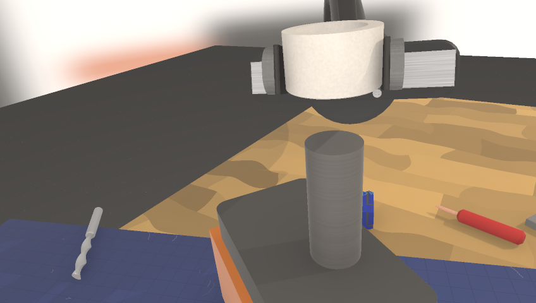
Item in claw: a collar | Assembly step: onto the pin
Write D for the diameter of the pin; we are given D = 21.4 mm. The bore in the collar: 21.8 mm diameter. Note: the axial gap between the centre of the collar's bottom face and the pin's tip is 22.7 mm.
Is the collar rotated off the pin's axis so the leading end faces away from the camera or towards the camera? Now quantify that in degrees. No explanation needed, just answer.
Towards, 1°
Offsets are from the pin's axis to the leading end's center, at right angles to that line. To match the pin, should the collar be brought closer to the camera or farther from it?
Farther
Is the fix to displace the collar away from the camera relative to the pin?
Yes
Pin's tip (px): [333, 141]
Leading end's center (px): [332, 85]
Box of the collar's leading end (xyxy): [286, 74, 381, 99]
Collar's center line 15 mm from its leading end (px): [331, 37]
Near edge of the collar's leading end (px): [332, 99]
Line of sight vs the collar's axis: 75°
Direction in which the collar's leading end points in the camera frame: [0.10, 0.90, 0.42]
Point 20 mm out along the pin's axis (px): [333, 88]
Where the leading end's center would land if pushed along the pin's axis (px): [333, 147]
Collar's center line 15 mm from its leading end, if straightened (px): [332, 38]
